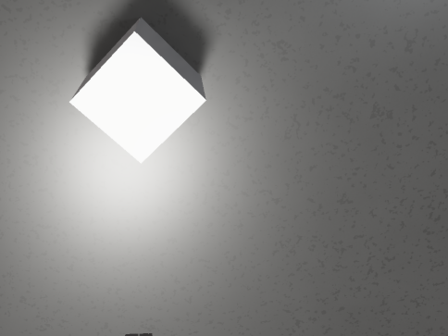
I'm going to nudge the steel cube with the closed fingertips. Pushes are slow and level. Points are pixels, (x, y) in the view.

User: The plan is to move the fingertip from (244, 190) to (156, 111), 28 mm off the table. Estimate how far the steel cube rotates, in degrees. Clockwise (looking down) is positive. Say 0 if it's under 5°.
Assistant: 0
